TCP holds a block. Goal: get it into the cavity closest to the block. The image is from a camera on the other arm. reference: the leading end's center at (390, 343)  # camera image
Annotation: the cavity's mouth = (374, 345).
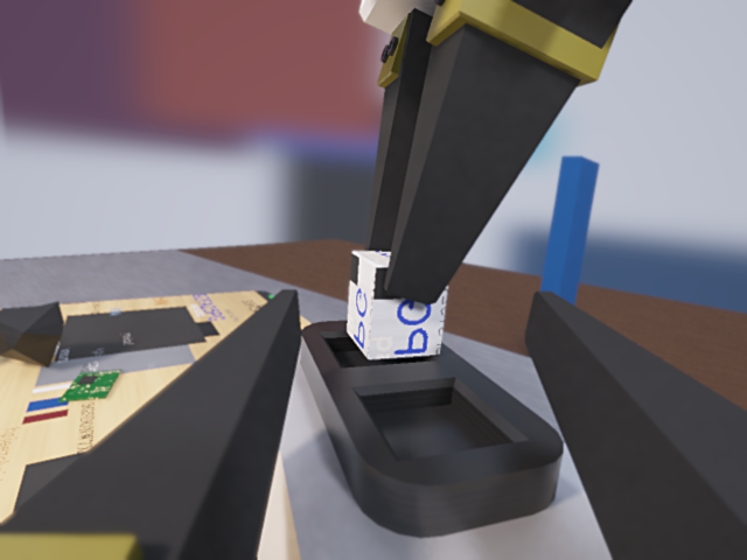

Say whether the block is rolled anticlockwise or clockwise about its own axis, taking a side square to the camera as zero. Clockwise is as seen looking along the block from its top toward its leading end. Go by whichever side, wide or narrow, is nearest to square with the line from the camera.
Anticlockwise
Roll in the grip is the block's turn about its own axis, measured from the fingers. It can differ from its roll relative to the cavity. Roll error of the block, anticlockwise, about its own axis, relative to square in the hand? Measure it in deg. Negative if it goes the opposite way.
+5
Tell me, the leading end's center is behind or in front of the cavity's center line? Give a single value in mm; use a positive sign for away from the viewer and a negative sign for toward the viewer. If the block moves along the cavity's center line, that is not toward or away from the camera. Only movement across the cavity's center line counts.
+1.7
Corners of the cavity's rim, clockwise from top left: (324, 333), (396, 329), (429, 358), (344, 365)
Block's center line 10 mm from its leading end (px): (393, 311)
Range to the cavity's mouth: 12.3 cm
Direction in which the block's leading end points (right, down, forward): [-0.07, 0.97, 0.22]
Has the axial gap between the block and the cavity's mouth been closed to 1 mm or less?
Yes
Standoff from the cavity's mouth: 0.3 mm
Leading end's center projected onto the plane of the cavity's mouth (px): (390, 344)
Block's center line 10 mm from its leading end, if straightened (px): (393, 311)
